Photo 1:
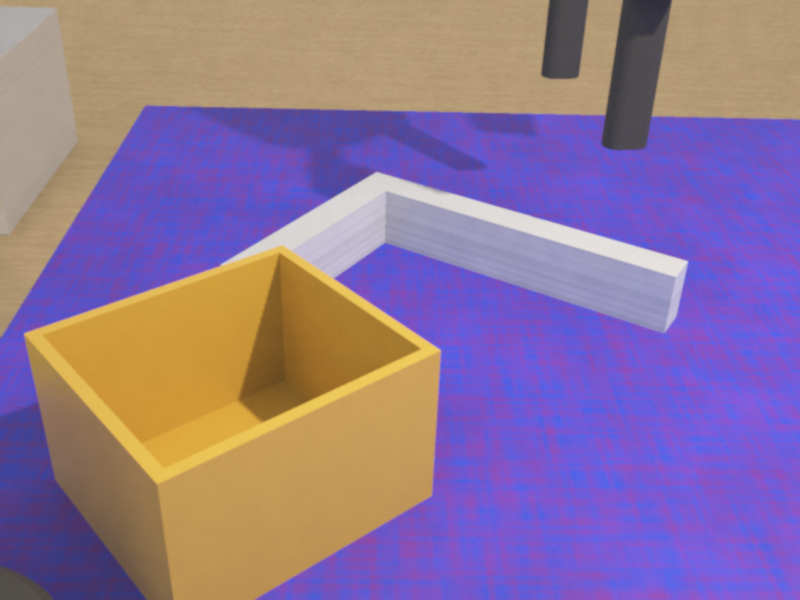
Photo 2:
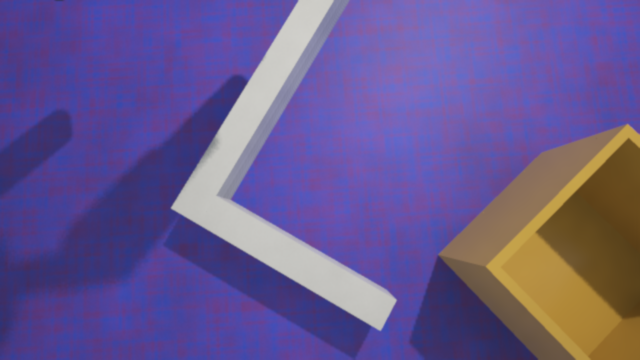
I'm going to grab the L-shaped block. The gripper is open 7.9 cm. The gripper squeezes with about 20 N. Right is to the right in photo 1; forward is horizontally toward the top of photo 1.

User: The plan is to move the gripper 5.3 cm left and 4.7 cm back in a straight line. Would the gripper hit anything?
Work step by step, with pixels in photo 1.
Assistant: Path of the gripper's tip: (588, 107) to (480, 143)
Height above the table: 7.0 cm to 7.0 cm
Nothing is in the way.
Answer: No
